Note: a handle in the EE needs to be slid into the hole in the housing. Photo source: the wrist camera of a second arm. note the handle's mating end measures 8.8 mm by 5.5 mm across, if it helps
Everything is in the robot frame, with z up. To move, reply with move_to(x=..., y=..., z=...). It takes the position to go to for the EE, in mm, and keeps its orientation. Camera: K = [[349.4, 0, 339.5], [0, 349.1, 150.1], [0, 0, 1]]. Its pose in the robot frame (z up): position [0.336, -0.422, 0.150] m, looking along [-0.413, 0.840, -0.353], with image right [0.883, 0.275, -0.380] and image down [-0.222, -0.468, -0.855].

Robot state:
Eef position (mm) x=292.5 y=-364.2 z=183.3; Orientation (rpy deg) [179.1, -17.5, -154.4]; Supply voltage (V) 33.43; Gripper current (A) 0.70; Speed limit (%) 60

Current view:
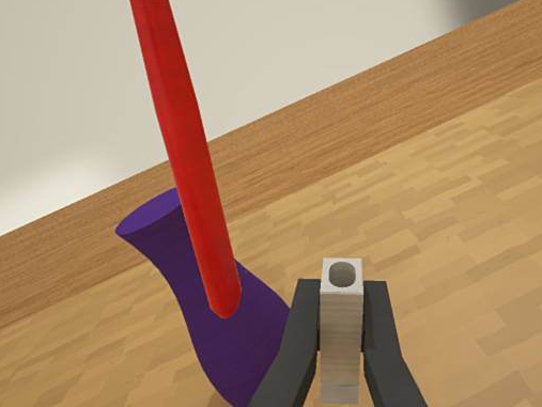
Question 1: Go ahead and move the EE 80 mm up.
move_to(x=292.5, y=-364.2, z=263.3)
